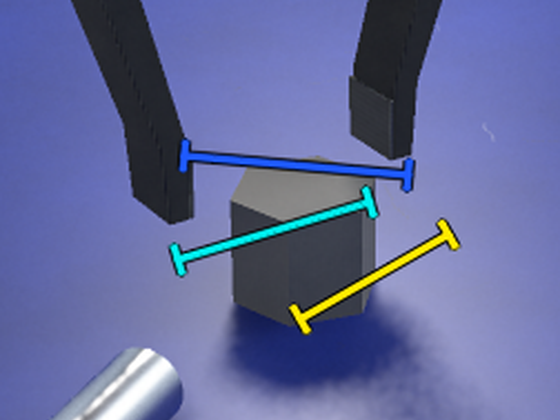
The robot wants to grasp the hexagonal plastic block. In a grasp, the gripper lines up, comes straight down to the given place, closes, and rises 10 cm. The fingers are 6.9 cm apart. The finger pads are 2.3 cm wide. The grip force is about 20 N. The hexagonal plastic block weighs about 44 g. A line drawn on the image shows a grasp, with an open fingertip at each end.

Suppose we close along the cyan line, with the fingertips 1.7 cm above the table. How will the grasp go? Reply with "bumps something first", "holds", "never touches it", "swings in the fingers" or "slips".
holds
